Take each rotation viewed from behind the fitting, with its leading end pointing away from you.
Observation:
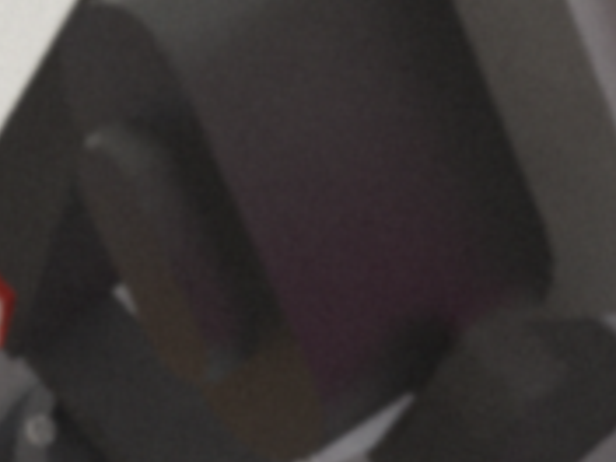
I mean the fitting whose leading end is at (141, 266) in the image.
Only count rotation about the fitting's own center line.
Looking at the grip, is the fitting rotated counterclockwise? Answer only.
Yes
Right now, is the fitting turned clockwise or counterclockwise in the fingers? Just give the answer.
Counterclockwise
